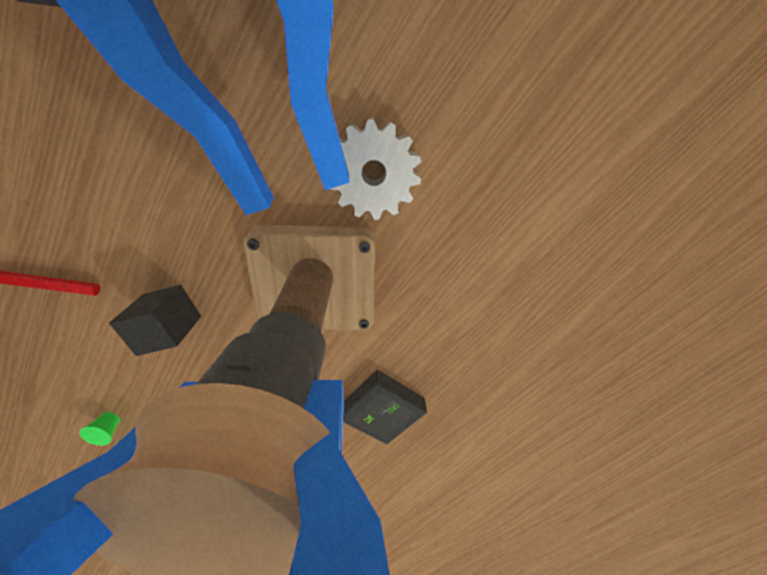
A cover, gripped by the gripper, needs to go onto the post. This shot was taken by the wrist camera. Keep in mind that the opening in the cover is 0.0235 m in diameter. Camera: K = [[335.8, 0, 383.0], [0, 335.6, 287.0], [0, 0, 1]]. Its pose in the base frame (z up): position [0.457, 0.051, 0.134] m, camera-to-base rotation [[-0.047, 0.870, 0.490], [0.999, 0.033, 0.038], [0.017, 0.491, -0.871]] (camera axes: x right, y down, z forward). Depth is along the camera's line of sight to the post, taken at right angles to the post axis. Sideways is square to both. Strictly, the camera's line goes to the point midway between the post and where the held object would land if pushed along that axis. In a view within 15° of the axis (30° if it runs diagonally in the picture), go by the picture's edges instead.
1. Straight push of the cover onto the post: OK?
Yes. It's lined up and straight, so push it straight on.
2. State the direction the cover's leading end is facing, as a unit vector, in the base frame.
[0.00, 0.04, -1.00]
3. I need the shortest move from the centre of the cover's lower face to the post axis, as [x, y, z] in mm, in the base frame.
[0.1, 0.0, 0.0]
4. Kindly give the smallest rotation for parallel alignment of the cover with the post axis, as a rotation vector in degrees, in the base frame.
[-2, 0, 0]
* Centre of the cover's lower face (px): (287,344)
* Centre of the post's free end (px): (293,328)
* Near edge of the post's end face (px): (301,307)
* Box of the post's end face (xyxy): [265, 305, 320, 349]
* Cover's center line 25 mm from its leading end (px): (267,392)
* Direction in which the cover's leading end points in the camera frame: [0.02, -0.49, 0.87]
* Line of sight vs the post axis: 39 deg
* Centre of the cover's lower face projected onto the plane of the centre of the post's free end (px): (293,328)
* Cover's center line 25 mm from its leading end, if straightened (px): (270,392)
